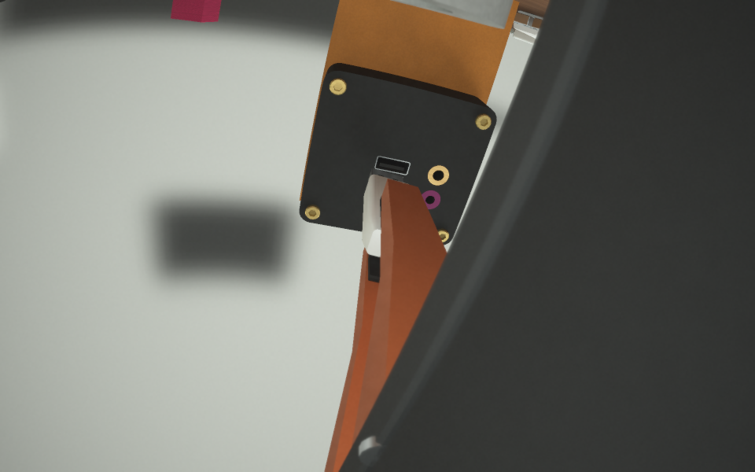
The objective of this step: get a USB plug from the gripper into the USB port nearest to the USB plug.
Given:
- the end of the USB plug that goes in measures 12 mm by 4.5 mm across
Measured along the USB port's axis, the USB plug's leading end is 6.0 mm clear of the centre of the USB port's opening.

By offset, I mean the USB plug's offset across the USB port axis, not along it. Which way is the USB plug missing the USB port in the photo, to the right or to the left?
It's missing it to the left.

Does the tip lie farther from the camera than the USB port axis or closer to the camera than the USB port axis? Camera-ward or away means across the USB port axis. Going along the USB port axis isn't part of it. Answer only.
farther

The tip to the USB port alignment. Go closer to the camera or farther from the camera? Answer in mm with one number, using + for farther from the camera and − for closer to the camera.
-2

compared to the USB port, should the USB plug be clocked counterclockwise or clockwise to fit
counterclockwise
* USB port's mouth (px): [392, 165]
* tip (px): [385, 177]
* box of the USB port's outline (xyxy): [375, 156, 409, 174]
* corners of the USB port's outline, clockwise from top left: [378, 156], [409, 163], [406, 174], [375, 168]
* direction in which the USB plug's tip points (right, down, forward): [-0.01, -0.50, 0.86]
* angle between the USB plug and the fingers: 0 degrees
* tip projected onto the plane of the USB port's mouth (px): [384, 171]
